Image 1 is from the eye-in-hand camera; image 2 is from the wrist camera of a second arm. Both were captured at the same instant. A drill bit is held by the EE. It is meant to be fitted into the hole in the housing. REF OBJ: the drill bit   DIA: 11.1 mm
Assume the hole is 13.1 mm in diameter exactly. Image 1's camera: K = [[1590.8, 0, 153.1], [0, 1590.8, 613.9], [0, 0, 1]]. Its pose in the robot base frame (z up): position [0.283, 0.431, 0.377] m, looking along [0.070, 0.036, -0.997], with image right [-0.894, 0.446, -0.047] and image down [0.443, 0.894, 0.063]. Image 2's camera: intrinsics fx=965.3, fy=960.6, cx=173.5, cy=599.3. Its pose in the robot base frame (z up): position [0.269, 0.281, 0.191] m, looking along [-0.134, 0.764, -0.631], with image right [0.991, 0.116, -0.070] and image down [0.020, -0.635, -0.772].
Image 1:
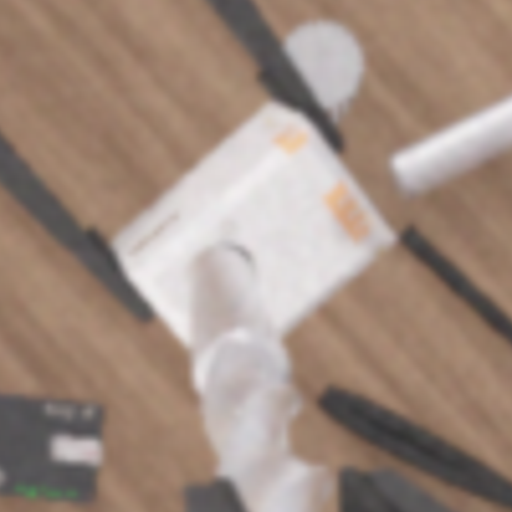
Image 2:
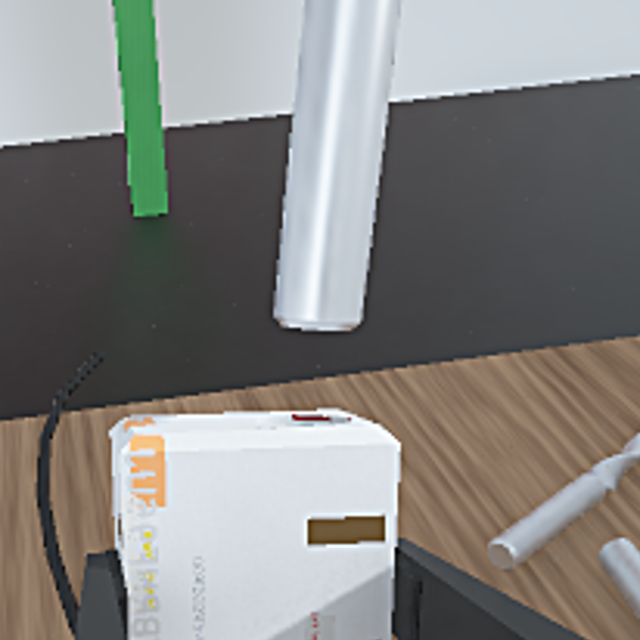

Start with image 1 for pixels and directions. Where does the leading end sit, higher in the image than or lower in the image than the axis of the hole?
Higher
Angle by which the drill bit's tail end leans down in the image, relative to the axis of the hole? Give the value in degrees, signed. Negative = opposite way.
0
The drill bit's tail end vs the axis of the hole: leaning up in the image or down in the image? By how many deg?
0°
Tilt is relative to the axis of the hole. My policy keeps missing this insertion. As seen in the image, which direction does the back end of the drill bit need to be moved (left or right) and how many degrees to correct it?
Right, 6 degrees
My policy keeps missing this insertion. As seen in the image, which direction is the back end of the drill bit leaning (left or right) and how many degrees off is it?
Left, 6 degrees
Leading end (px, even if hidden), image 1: [216, 282]
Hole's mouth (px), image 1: [223, 285]
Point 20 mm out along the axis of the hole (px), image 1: [246, 314]
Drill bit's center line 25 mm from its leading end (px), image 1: [228, 323]
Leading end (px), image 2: [315, 327]
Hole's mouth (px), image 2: [302, 420]
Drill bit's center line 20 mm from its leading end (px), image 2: [335, 156]
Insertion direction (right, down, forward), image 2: [0.02, 0.95, 0.30]
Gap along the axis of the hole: 12.2 mm
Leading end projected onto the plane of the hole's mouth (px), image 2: [313, 423]
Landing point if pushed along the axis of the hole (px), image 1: [203, 266]
